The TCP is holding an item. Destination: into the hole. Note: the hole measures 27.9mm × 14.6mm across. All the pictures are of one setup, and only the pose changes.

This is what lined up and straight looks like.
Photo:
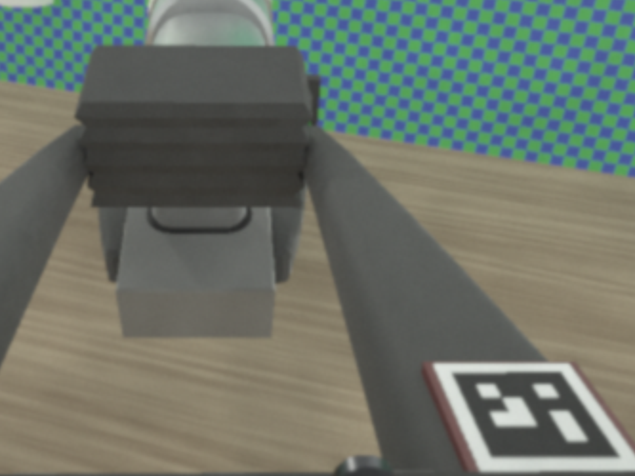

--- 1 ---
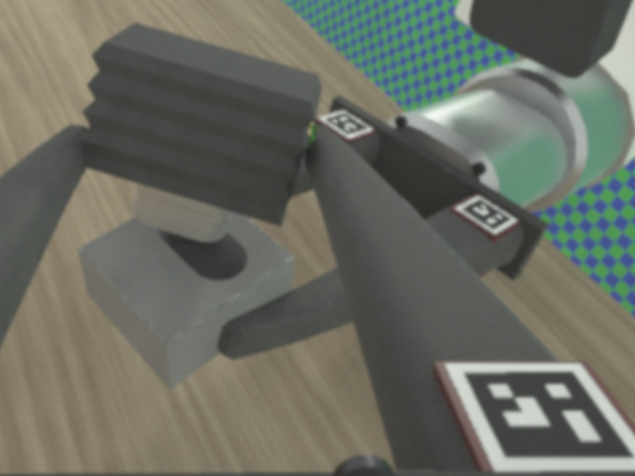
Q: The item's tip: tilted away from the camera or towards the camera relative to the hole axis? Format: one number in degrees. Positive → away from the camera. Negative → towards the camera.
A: -15
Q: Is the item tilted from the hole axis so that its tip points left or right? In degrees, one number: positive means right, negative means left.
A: -14
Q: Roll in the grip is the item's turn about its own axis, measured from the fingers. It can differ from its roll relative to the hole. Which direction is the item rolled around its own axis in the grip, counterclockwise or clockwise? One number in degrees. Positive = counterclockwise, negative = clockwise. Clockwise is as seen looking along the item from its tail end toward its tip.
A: -11
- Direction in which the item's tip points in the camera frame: [-0.23, 0.87, 0.43]

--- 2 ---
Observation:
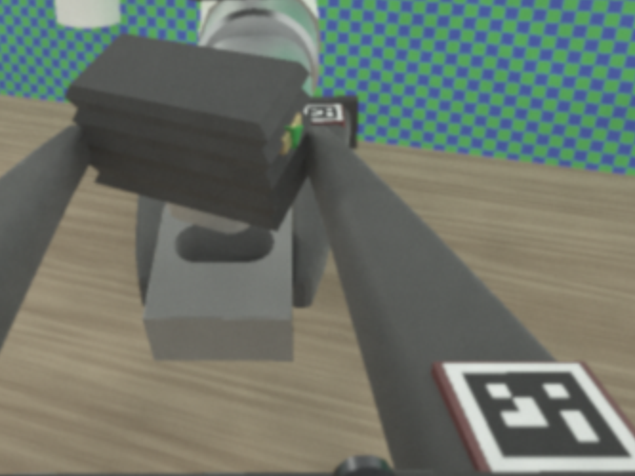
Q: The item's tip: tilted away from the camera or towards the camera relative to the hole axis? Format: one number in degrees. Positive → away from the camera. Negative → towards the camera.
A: 0
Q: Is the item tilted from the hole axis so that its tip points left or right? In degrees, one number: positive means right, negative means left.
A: +2
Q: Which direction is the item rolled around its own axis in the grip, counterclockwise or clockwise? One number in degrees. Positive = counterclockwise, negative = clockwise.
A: -26
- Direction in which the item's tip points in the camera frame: [0.11, 0.73, 0.68]
